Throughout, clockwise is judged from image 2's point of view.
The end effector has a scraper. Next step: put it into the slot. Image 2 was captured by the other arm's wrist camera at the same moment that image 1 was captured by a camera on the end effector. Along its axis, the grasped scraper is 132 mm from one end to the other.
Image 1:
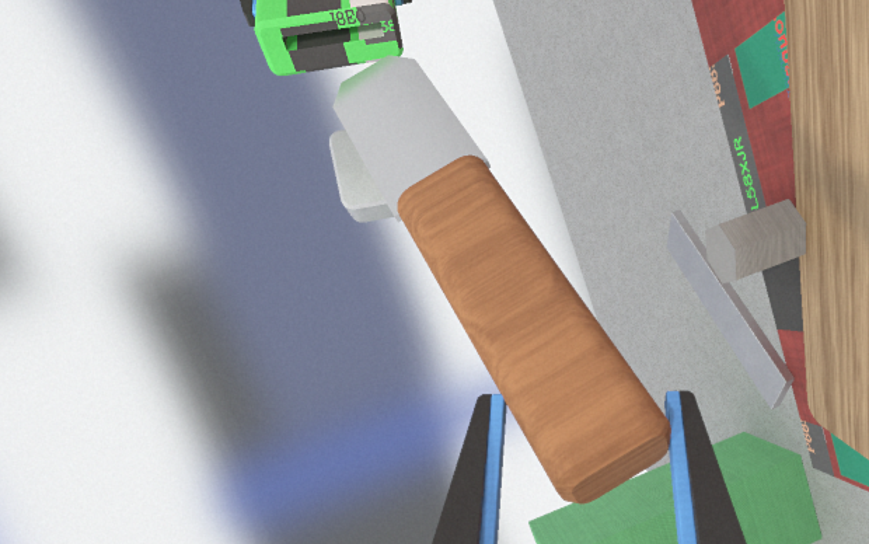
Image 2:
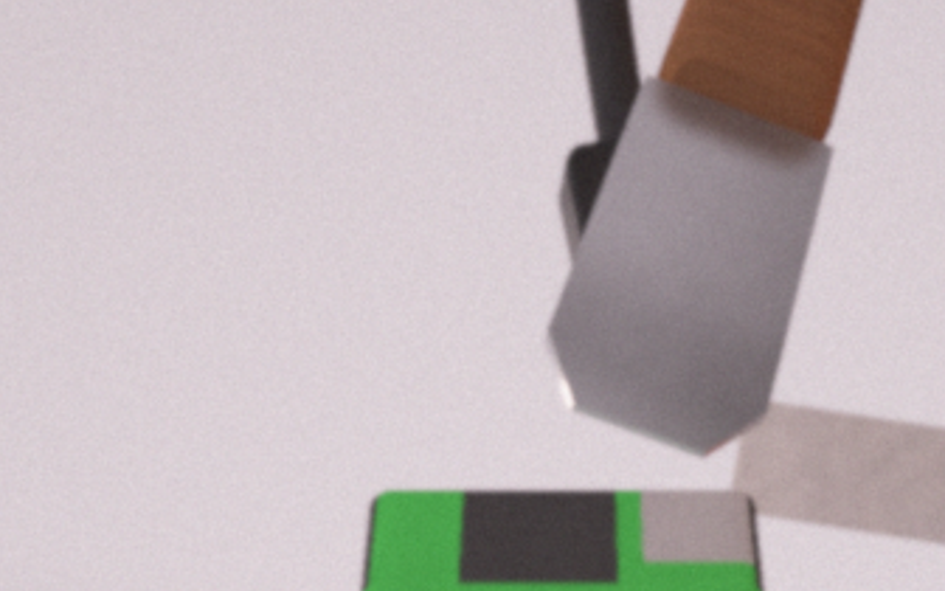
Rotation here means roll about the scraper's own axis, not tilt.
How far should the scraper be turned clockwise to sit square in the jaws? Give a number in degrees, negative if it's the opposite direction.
-13
